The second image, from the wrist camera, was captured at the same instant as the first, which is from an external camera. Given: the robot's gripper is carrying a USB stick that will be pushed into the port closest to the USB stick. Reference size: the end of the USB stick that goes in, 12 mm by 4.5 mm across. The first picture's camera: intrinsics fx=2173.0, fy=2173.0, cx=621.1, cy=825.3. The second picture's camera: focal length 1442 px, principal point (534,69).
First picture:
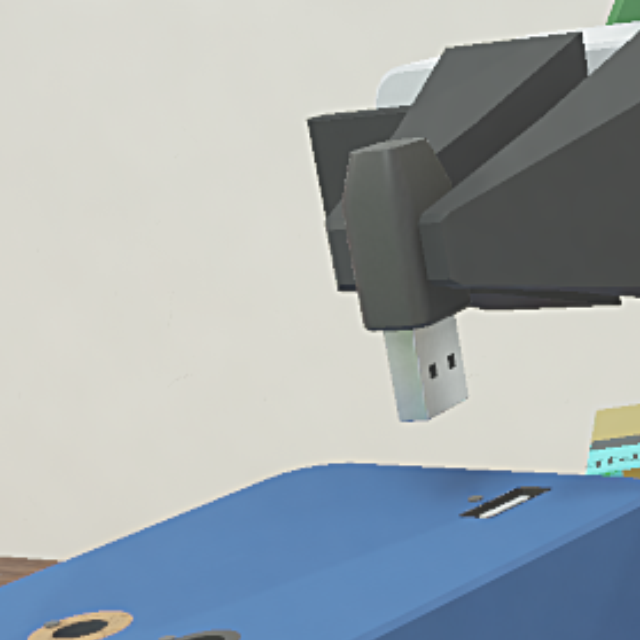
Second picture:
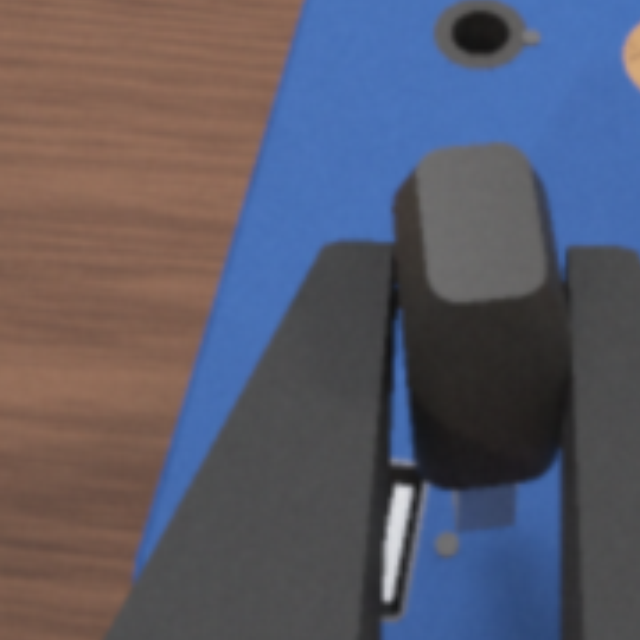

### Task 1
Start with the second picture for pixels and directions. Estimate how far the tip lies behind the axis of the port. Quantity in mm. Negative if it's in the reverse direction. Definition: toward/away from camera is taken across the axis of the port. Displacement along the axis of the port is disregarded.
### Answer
1

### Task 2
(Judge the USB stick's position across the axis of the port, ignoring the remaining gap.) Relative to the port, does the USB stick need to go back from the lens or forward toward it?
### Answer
Forward toward the lens, 1 mm.

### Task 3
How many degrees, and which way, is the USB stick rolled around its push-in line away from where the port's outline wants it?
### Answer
15° counterclockwise.

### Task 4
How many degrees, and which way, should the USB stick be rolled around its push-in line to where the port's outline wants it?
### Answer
15° clockwise.

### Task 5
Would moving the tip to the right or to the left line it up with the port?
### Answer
left

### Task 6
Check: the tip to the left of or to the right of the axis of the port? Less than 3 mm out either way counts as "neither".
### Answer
right

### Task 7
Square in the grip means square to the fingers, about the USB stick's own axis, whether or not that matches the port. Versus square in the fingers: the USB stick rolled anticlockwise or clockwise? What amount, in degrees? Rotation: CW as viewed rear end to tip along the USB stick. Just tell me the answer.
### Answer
anticlockwise, 8°

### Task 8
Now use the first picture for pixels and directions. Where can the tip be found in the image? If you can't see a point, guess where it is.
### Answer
(434,410)

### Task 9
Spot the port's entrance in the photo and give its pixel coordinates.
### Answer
(505,502)

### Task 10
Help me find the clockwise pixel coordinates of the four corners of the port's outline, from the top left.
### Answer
(459,515), (521,487), (550,488), (489,517)

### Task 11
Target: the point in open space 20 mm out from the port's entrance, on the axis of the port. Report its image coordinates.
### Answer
(478,352)

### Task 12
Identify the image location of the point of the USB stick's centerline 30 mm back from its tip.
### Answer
(393,175)

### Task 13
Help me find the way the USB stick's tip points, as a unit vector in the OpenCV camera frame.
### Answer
[0.14, 0.91, 0.39]

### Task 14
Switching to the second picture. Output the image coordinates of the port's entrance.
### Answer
(382,536)

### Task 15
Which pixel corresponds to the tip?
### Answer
(476,453)

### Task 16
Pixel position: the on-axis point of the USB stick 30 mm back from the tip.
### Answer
(479,252)

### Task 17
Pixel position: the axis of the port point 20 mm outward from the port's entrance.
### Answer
(371,432)

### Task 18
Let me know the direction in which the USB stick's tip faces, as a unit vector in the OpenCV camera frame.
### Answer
[-0.04, 0.61, 0.79]

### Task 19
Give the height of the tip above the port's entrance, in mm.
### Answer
13 mm

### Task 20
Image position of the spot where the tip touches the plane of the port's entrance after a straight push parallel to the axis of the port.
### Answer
(474,518)

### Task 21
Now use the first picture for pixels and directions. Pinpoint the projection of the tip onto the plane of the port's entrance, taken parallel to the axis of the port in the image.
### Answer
(452,505)

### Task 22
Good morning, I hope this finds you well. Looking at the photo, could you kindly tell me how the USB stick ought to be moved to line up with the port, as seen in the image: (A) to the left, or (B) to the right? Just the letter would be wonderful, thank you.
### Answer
B

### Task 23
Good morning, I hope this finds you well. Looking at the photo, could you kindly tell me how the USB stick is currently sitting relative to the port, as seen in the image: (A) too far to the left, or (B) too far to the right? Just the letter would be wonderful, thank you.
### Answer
A
